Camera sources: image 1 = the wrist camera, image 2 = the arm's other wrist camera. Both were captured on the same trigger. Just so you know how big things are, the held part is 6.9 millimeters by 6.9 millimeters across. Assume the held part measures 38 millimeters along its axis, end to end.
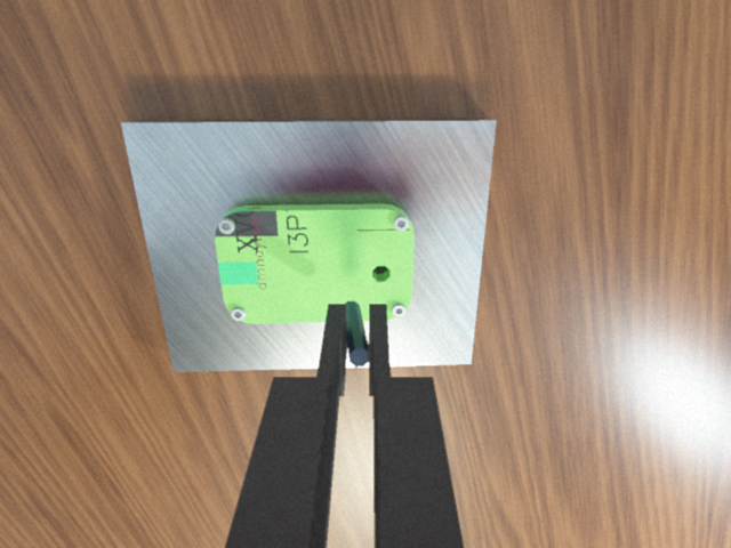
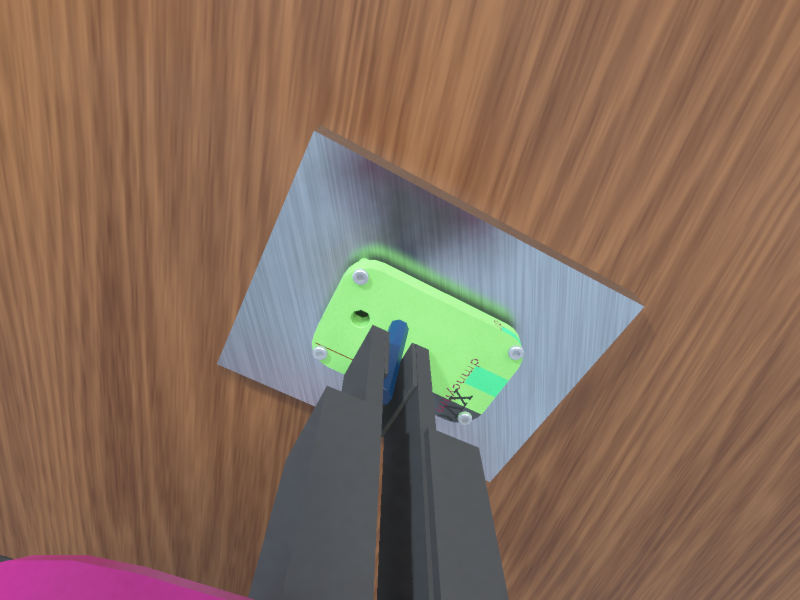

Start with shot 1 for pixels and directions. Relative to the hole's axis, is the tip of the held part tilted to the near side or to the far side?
far side
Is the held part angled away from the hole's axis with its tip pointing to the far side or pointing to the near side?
far side
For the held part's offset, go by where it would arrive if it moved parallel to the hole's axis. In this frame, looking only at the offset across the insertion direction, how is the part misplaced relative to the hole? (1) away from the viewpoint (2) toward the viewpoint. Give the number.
1
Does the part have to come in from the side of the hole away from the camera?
Yes
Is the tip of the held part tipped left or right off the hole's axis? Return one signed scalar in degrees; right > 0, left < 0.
-4
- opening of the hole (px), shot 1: (381, 273)
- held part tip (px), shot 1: (351, 308)
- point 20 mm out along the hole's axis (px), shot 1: (384, 295)
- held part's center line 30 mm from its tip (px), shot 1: (357, 344)
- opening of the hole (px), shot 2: (360, 319)
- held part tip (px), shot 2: (399, 327)
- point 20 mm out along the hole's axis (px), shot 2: (353, 347)
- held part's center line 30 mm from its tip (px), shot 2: (384, 378)
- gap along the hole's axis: 11 mm
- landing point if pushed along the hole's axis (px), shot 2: (400, 313)
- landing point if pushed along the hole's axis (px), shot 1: (351, 296)
